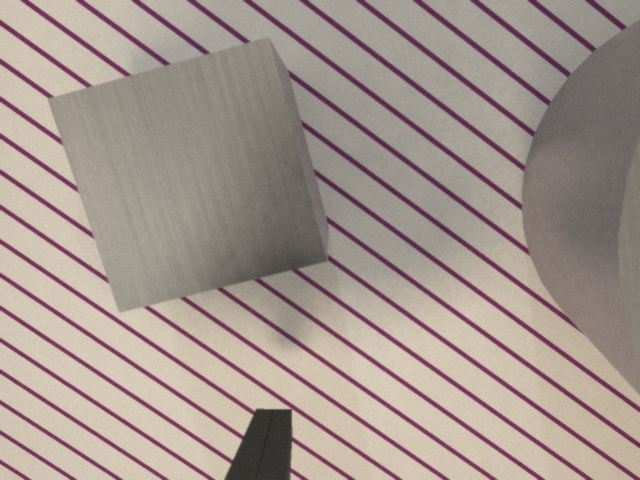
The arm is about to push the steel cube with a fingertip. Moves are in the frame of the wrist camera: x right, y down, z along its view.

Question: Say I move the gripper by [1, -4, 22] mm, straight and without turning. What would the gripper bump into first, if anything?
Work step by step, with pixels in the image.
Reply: Path of the gripper's tip: [274, 419] to [283, 380]
Height above the table: 33 mm to 11 mm
Nothing is in the way.
Answer: Nothing

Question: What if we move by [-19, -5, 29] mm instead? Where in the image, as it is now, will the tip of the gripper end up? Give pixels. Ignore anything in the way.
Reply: [218, 369]

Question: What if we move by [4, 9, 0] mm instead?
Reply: [291, 456]

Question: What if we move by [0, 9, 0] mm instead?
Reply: [274, 456]

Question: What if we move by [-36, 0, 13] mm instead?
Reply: [145, 403]

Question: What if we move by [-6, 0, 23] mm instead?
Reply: [260, 392]
